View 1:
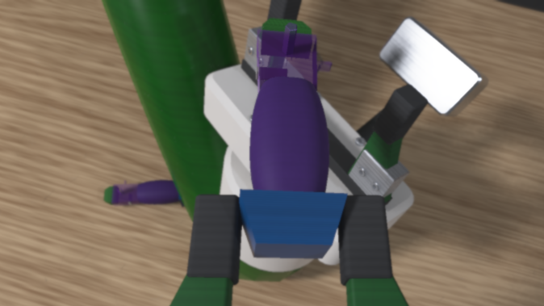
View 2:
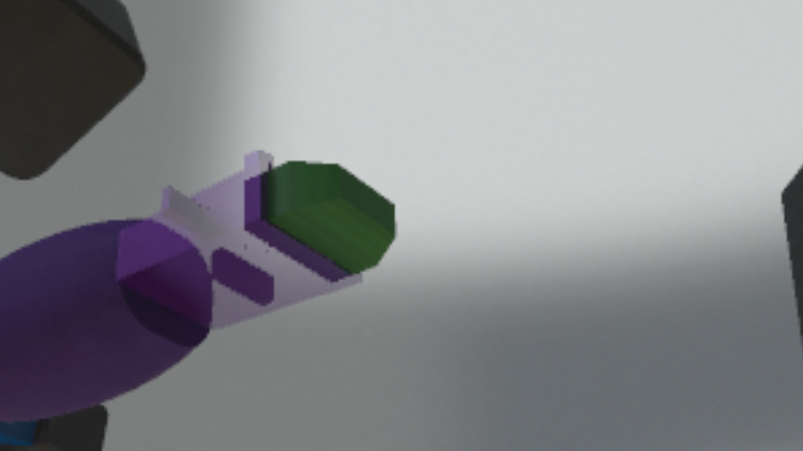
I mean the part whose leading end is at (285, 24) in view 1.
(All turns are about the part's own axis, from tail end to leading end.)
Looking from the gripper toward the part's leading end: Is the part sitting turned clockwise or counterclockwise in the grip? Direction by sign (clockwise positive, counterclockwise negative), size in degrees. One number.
7
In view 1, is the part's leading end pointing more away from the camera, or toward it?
Away
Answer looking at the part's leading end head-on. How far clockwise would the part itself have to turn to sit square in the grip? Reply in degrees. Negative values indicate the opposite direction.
7
